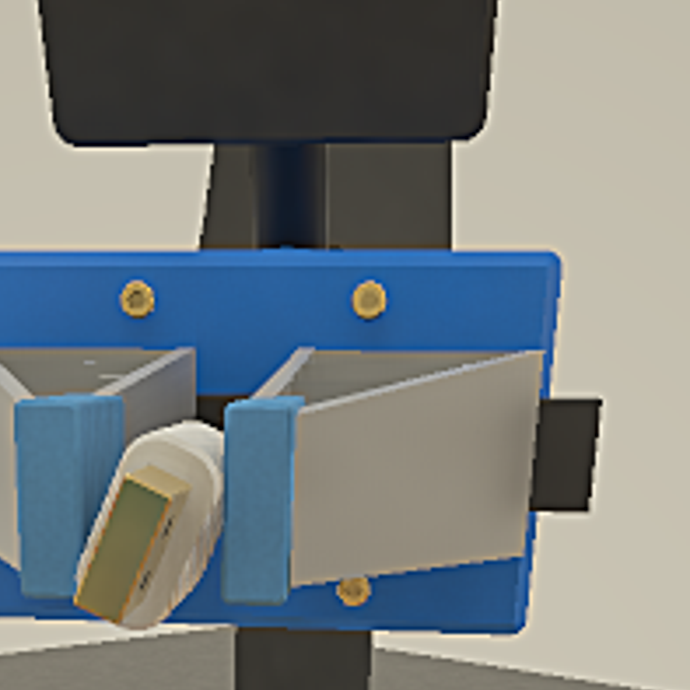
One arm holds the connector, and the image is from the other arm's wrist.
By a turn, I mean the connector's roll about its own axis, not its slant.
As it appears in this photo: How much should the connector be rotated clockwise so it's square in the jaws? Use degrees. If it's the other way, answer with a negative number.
-23.9

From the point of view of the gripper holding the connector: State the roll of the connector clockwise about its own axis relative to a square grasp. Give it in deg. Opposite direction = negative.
-23.9

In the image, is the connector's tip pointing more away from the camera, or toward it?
toward
